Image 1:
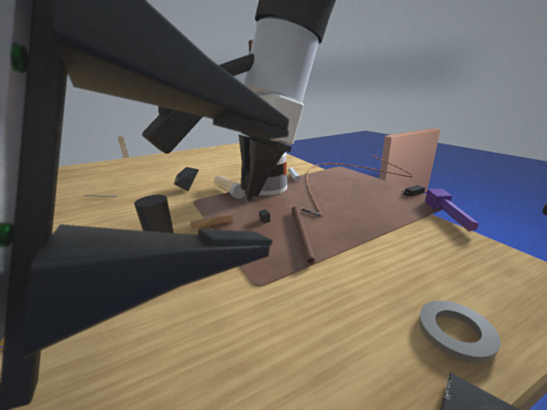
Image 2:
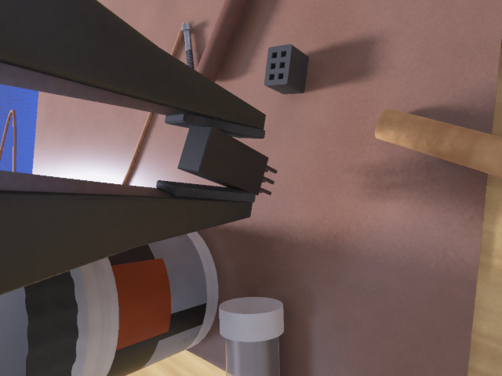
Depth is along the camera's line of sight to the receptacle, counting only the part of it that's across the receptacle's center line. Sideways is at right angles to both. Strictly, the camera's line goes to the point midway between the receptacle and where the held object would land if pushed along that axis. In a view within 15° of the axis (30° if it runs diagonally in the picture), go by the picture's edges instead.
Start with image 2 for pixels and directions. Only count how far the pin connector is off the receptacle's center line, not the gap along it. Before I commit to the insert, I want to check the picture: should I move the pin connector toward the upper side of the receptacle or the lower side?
Move it toward the upper side in the picture.

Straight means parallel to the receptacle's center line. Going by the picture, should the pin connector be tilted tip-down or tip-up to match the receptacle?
tip-up

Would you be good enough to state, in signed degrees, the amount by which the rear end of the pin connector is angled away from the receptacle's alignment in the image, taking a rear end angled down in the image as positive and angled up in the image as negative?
-11°
